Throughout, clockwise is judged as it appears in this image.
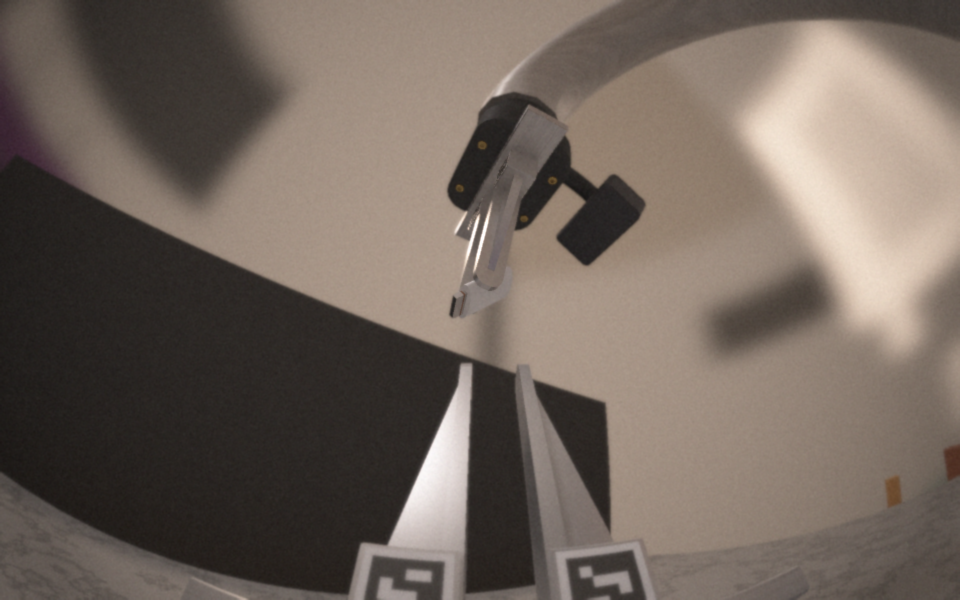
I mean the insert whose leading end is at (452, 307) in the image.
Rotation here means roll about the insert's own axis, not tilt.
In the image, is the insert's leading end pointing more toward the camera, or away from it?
toward
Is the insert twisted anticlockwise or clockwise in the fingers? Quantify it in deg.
anticlockwise, 19°
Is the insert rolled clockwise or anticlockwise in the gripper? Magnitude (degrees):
anticlockwise, 19°
